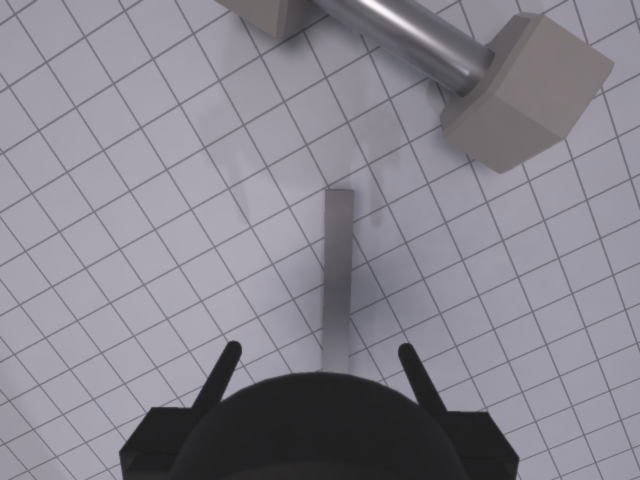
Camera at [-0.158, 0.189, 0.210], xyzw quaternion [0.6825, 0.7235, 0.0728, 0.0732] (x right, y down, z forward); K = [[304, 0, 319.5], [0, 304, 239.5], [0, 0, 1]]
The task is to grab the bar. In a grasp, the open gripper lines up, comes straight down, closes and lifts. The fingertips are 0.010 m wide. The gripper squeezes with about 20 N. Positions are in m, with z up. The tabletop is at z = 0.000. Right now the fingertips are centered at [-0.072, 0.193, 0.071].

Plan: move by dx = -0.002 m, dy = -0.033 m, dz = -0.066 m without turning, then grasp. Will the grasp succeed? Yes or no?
No
